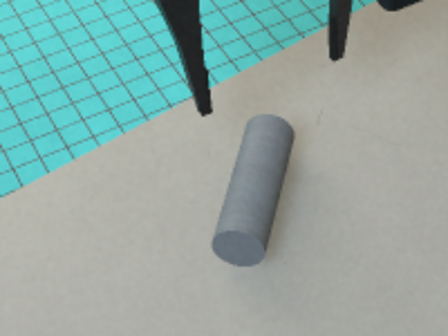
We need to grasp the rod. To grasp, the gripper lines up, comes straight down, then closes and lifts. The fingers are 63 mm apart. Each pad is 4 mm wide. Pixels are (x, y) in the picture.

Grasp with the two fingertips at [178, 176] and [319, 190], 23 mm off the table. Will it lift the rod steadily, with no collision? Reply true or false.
false
